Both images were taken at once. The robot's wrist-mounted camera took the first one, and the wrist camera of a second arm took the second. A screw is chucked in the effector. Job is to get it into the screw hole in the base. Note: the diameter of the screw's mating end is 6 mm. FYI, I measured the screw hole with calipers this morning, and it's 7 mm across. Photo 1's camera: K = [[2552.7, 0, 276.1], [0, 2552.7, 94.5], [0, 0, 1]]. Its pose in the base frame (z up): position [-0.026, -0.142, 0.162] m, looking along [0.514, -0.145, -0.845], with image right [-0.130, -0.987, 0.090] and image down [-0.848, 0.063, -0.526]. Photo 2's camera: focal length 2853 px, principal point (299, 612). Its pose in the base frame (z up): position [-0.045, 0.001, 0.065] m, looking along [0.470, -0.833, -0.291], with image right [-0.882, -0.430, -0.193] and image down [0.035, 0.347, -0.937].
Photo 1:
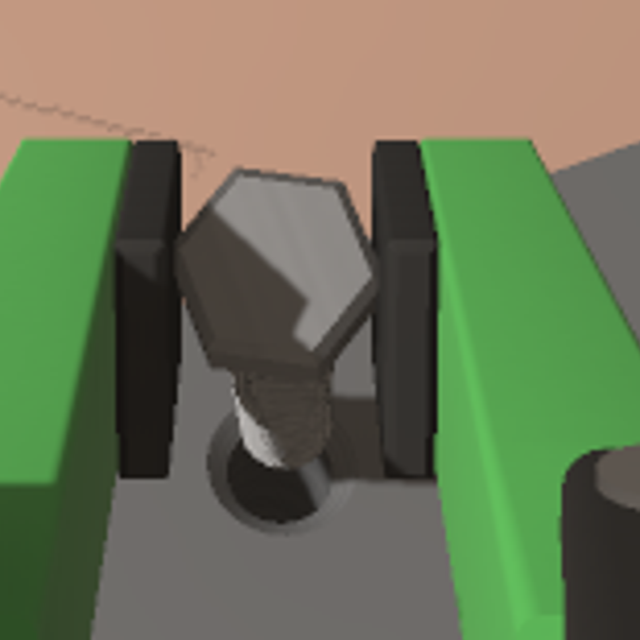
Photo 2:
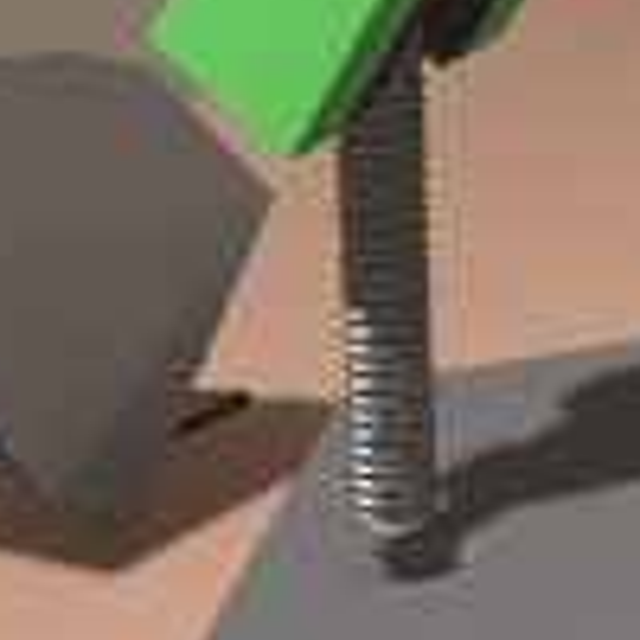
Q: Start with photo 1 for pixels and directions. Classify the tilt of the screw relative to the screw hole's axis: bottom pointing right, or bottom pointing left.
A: Right

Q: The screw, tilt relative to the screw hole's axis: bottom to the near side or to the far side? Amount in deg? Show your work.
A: If it were straight, the screw would be seen about 25° from end-on
It's seen about 11° from end-on
Its upper end leans 25 - 11 = 14° to the near side, so its bottom points to the far side
Final answer: Far side, 14 degrees

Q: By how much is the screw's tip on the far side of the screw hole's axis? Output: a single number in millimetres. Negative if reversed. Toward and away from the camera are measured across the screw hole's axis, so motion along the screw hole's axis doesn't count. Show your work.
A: Photo 1: bottom at (286, 425), screw hole at (282, 464)
Photo 2: bottom at (394, 518), screw hole at (420, 558)
Let g be the gap along the axis, d the offset away from photo 1's camera, and s the offset to the right in photo 1
s ≈ -0.3 mm
In photo 1 it looks 2.5 mm out along the axis: 0.41 g + 0.91 d = 2.5
In photo 2 it looks 3.0 mm out along the axis: 0.96 g + 0.2 d + 0.2 s = 3.0
Solving: g = 2.9 mm, d = 1.4 mm
Final answer: 1.4
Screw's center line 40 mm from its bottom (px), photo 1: (276, 269)
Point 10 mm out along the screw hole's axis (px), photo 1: (297, 398)
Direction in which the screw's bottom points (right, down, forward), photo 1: [0.02, 0.31, 0.95]
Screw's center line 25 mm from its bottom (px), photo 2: (381, 168)
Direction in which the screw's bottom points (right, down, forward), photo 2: [0.05, 0.87, 0.50]
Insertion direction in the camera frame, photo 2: [0.19, 0.94, 0.29]
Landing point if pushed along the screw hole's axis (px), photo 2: (402, 558)
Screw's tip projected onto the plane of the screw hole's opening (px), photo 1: (281, 443)

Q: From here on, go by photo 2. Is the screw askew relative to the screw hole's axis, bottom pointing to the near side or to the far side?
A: Far side
